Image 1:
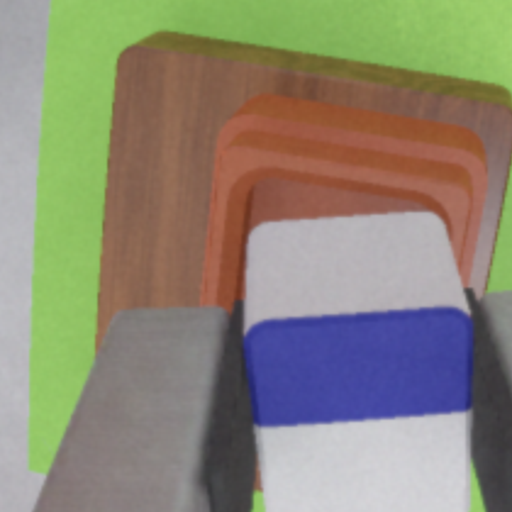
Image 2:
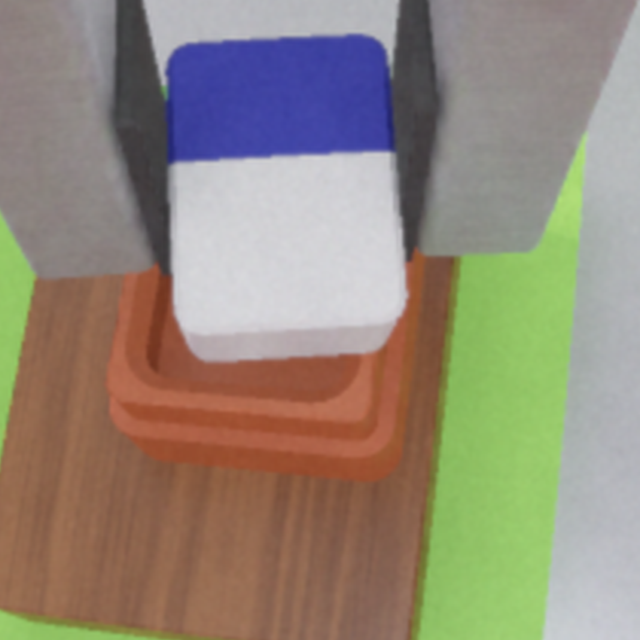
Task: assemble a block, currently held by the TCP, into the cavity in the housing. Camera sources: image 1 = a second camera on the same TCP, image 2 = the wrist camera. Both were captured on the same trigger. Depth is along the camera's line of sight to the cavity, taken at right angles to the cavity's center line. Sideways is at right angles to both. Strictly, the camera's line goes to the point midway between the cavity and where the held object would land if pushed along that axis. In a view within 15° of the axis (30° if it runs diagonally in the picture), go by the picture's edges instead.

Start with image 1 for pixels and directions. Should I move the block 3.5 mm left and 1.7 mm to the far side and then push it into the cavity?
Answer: Not yet. Swing the block's rear end 11° left and 8° to the near side, pivoting on its leading end. Turn it 11° clockwise, as seen from its rear end. Then make that move, and guide it straight in.
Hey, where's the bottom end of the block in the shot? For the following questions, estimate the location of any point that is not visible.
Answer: (351, 324)
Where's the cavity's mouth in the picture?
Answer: (325, 312)
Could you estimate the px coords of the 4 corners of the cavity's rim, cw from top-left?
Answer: (246, 178), (440, 210), (399, 435), (220, 404)
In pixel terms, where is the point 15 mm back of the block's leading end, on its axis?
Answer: (360, 401)
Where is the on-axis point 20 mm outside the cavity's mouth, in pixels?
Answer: (303, 385)
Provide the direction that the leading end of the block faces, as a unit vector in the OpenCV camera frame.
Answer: [-0.09, -0.41, 0.91]
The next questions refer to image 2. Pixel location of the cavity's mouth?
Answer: (256, 251)
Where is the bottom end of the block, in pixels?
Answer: (282, 226)
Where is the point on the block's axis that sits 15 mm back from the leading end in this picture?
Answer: (283, 192)
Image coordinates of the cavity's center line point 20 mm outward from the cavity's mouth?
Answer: (223, 179)
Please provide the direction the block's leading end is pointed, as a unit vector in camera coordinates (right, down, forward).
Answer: [-0.07, 0.07, 1.00]
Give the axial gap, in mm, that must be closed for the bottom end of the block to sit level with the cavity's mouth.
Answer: 5.0 mm
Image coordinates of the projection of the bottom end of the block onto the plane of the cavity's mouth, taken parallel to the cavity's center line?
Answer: (288, 243)
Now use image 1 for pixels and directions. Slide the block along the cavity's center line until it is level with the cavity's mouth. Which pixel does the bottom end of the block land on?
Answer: (355, 308)
